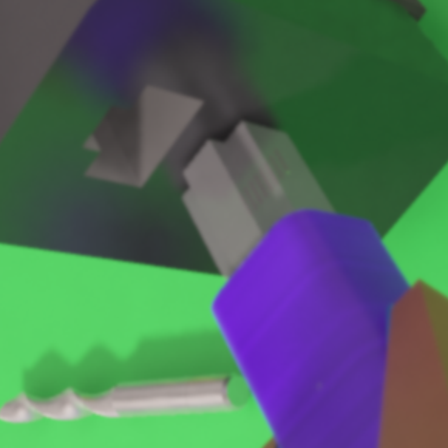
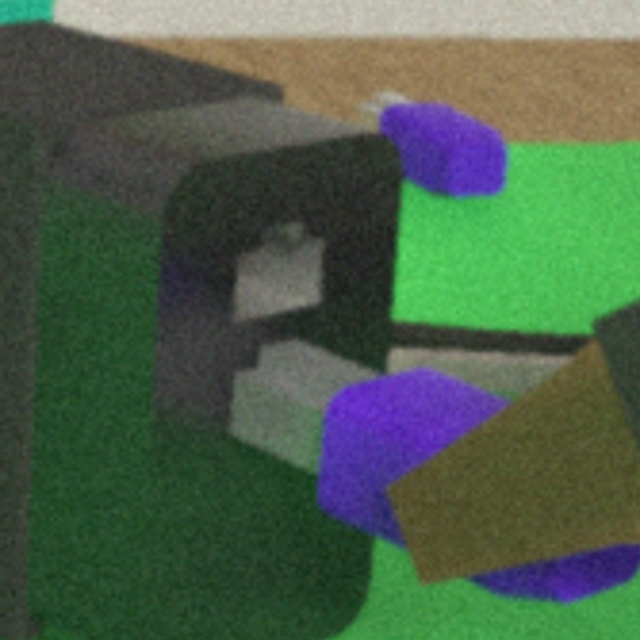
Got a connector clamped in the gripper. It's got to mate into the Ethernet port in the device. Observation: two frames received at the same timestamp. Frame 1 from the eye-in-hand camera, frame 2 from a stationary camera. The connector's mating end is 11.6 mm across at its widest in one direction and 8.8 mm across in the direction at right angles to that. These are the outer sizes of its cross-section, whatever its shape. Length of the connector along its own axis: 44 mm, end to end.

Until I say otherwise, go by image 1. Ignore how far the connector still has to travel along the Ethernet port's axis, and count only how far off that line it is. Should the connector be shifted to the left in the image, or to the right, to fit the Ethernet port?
It should be shifted to the left.
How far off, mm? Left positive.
-7 mm
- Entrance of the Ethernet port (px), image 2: [279, 279]
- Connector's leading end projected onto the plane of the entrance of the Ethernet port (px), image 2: [270, 391]
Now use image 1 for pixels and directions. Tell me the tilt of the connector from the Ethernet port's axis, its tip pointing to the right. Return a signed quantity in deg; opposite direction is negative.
1
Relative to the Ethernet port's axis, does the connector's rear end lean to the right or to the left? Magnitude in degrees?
Left, 1°
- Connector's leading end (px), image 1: [233, 163]
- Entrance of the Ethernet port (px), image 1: [144, 138]
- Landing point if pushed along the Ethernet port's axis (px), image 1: [232, 161]
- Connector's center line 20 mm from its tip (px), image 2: [411, 454]
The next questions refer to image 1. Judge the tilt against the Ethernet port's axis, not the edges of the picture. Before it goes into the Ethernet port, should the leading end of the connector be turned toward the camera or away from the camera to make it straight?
away
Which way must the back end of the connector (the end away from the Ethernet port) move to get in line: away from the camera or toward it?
Toward it
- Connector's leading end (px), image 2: [272, 392]
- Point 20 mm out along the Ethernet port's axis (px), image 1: [220, 280]
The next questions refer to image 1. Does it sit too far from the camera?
Yes.
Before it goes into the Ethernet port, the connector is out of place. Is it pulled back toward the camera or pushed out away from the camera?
Pushed out
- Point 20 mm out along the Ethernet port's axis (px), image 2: [424, 330]
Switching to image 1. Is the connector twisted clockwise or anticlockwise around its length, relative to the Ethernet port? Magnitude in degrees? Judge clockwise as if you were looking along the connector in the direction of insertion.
0°
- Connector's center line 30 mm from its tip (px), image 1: [357, 381]
